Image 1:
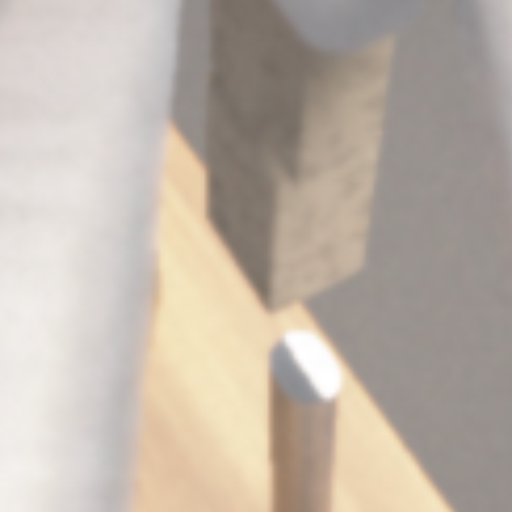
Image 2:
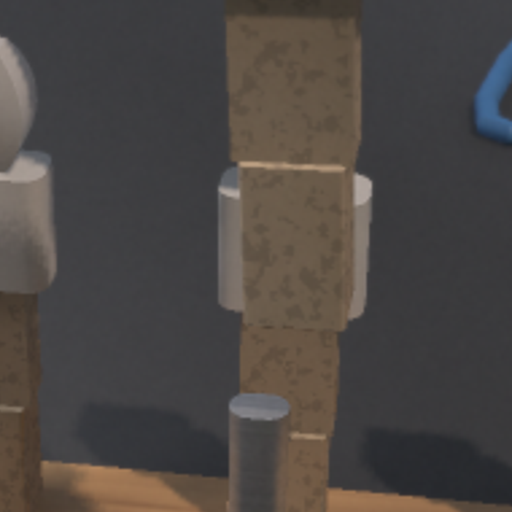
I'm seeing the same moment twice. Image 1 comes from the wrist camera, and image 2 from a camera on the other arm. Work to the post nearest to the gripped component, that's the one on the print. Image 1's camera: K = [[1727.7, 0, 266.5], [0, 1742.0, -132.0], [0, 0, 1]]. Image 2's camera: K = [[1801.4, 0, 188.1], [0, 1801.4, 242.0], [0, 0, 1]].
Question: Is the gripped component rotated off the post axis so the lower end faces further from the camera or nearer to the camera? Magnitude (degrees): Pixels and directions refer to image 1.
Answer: further, 1°
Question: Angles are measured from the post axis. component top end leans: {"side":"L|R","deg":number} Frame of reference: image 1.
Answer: {"side":"R","deg":2}
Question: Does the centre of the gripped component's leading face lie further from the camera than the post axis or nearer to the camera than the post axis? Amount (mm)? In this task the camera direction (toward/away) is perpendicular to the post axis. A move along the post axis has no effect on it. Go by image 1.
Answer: further, 5 mm
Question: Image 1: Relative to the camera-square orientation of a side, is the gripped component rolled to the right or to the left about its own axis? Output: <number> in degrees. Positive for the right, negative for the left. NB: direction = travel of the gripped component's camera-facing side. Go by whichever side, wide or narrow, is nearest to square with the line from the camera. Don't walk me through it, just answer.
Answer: 35
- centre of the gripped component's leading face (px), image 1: (282, 240)
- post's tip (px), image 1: (302, 368)
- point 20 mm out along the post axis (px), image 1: (304, 261)
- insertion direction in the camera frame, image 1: [0.01, 0.69, 0.73]
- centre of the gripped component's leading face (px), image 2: (299, 307)
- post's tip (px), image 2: (259, 406)
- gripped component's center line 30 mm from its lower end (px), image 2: (295, 89)
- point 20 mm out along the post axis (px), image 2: (262, 273)
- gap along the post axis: 16 mm
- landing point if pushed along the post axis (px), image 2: (296, 413)
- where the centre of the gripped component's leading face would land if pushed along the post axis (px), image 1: (283, 326)
